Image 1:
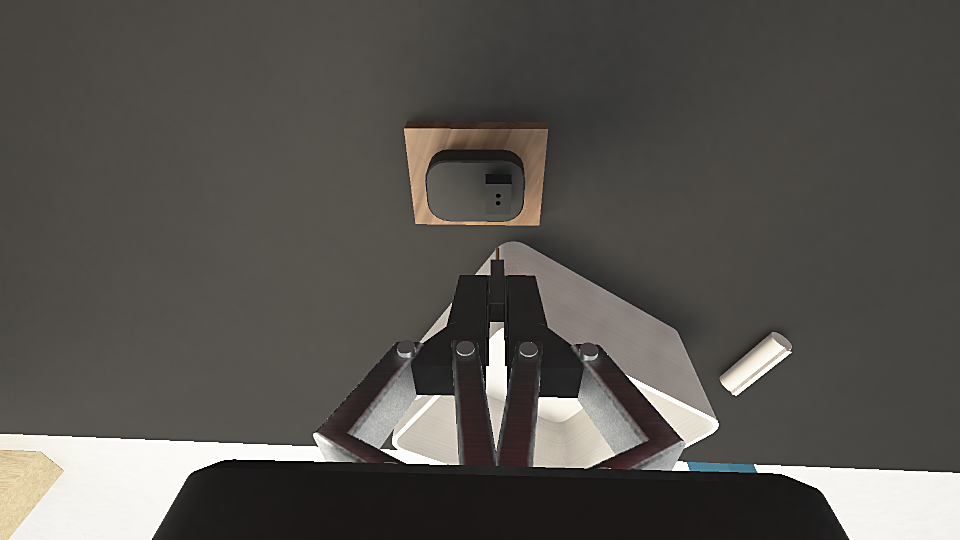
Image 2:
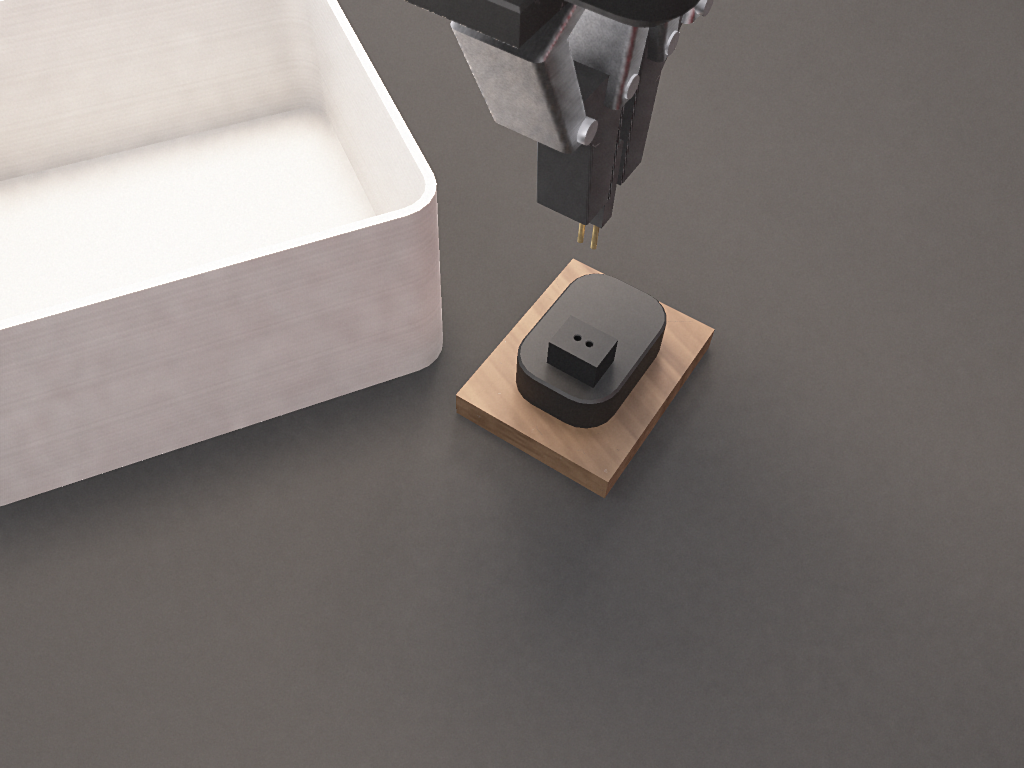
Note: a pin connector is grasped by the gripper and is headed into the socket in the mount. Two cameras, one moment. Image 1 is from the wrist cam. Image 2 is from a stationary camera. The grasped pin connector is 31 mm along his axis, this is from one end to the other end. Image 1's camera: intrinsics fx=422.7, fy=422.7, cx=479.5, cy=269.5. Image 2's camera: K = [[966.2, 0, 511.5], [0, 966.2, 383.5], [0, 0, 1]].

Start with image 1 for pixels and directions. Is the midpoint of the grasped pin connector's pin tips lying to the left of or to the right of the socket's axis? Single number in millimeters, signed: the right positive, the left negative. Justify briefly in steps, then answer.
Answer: Tip at (497, 252), socket at (498, 199)
Gap along the axis ≈ 33.7 mm
Pushed straight in, it lands at (497, 205)
Its miss has a component of 0.4 px to the left
Scale that way ≈ 2.39 px/mm
Offset = 0.4 / 2.39 = 0.2 mm
Answer: -0.2
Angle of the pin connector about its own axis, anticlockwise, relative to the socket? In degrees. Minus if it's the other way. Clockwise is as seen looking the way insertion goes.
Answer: 1
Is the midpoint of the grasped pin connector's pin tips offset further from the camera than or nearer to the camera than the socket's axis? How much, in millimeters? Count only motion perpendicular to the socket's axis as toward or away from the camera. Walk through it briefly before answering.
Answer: Image 1: tip at (497, 252), socket at (498, 199)
Image 2: tip at (586, 244), socket at (583, 340)
Let g be the gap along the axis, d the offset away from image 1's camera, and s the offset to the right in image 1
s ≈ -0.2 mm
In image 1 it looks 18.8 mm out along the axis: 0.48 g + 0.87 d = 18.8
In image 2 it looks -2.5 mm across the axis (right is positive): -0.92 d - 0.4 s = -2.5
Solving: g = 34.1 mm, d = 2.8 mm
Answer: 2.8 mm further
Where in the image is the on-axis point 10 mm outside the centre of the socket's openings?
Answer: (498, 212)
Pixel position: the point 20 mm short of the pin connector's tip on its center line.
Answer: (497, 289)
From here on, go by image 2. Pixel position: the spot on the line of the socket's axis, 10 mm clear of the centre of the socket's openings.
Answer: (587, 315)
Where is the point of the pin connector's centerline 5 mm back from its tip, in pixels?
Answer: (588, 228)
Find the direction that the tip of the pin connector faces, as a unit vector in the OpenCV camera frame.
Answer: [-0.03, 0.58, 0.81]
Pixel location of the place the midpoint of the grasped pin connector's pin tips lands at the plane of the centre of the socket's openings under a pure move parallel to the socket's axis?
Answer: (574, 335)
